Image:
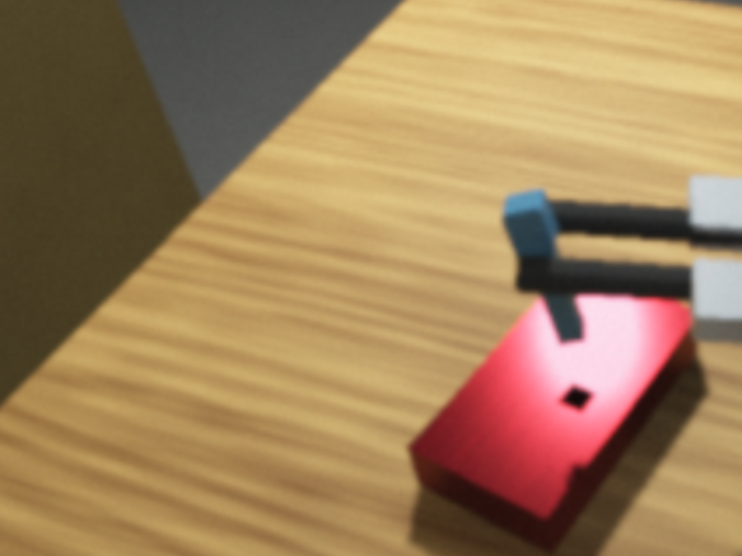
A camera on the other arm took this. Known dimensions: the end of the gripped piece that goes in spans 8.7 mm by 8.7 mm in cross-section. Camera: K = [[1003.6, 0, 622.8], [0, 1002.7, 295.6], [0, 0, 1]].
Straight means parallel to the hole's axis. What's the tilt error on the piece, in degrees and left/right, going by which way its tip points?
12° right
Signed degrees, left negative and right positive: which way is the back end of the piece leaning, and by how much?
-12°
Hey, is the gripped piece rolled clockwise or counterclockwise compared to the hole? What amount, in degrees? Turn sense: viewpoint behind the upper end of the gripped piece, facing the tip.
Unclear from this view: probably between 18° counterclockwise and 61° counterclockwise. A closer look or another angle would help.
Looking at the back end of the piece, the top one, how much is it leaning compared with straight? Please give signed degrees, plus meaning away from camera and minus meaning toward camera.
+7°
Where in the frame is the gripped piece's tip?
(573, 335)
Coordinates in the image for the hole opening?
(577, 397)
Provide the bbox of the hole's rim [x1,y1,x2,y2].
[558, 383, 595, 412]
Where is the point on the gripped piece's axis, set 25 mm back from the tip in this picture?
(550, 277)
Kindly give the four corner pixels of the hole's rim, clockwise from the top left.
(572, 383), (595, 393), (581, 412), (558, 401)
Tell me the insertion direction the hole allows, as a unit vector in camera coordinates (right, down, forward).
[0.04, 0.71, 0.71]
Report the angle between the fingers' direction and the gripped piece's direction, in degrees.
109
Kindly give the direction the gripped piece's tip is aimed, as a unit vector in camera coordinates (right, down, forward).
[0.25, 0.75, 0.61]
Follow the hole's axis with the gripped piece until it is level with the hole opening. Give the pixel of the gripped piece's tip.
(580, 396)
